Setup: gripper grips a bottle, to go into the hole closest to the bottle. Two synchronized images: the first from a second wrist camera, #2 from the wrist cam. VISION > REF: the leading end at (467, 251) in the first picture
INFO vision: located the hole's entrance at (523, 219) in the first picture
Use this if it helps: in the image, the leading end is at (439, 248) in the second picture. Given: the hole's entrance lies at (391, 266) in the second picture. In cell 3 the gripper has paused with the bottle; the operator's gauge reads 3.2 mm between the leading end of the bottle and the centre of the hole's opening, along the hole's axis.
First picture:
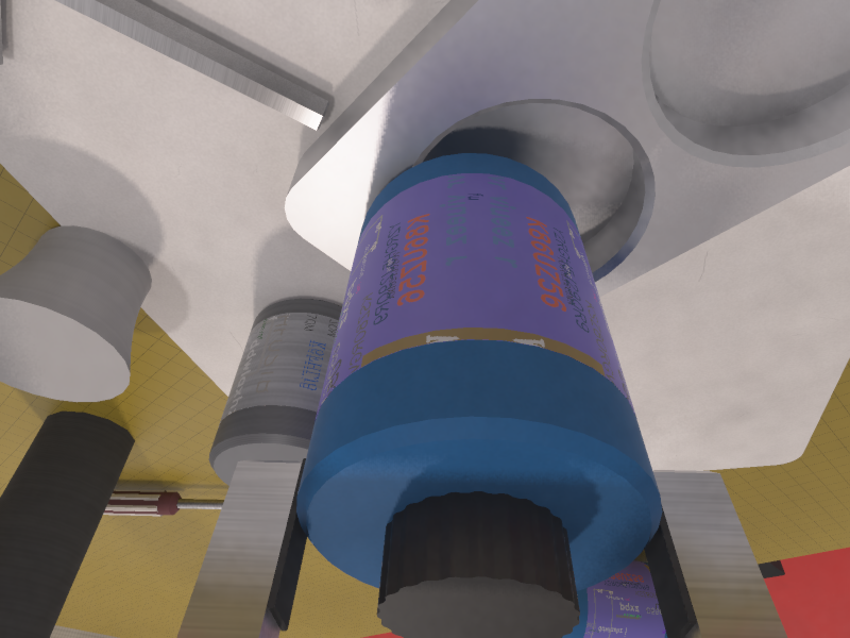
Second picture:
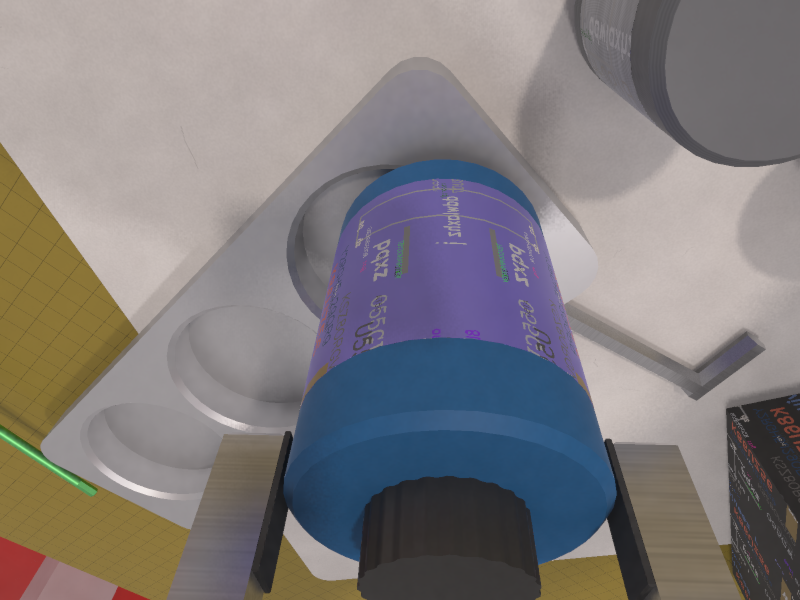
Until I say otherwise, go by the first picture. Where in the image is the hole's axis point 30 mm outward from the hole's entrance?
(534, 301)

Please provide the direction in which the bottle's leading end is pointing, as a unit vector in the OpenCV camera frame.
[0.04, -0.67, 0.74]

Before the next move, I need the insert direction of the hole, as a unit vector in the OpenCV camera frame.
[0.04, -0.75, 0.66]

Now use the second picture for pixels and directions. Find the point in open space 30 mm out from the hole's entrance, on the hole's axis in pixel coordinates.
(385, 326)

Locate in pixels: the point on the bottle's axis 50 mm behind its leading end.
(442, 380)

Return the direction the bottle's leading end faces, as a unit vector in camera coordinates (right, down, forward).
[0.04, -0.67, 0.74]

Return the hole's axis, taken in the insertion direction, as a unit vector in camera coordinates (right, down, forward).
[0.04, -0.58, 0.81]

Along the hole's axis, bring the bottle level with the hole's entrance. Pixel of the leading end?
(439, 242)

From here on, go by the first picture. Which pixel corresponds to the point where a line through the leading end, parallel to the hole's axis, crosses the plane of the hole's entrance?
(467, 243)

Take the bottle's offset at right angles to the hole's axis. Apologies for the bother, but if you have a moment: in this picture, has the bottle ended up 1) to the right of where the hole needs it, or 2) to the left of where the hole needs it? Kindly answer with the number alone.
2

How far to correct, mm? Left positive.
-15.5 mm

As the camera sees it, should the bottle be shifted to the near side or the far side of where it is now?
the near side

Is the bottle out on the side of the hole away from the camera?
Yes

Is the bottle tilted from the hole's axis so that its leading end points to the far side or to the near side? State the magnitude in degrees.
far side, 6°

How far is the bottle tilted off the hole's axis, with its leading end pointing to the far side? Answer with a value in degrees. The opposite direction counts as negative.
6
